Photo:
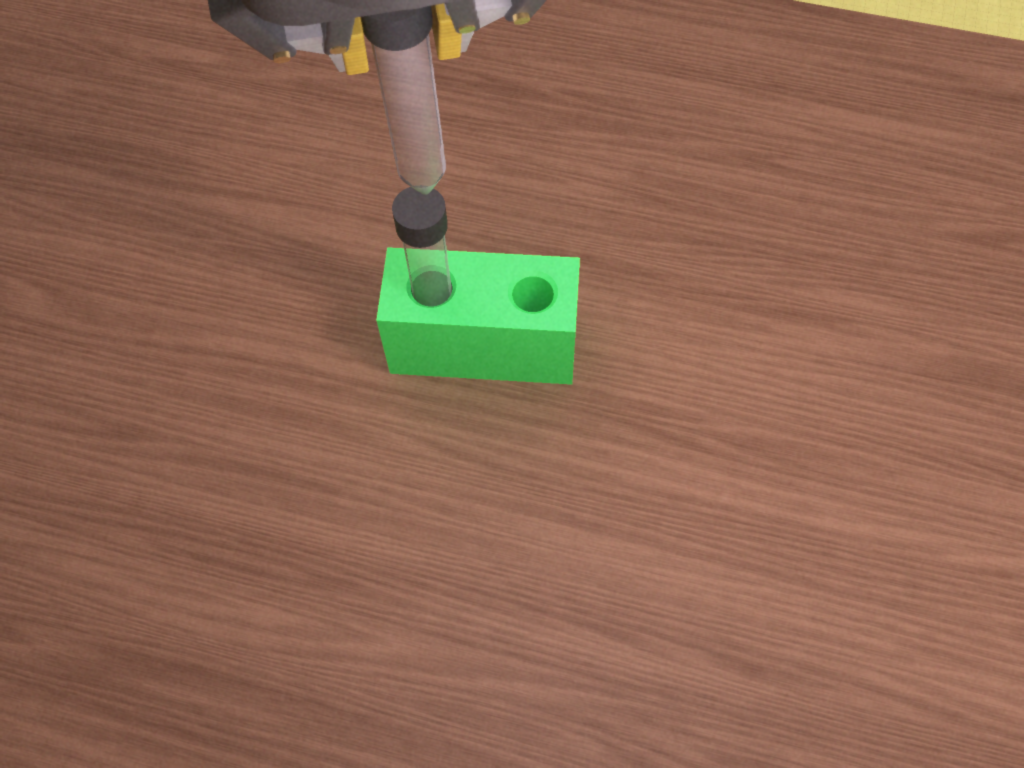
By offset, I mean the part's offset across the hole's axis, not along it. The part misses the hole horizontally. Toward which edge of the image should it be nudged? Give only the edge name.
right
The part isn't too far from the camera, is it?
No, it isn't.
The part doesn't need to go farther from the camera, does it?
Yes, it does.
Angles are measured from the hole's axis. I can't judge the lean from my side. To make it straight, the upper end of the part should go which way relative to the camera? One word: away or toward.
away
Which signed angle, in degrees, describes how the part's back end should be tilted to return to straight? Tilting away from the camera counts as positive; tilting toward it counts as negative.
+5°
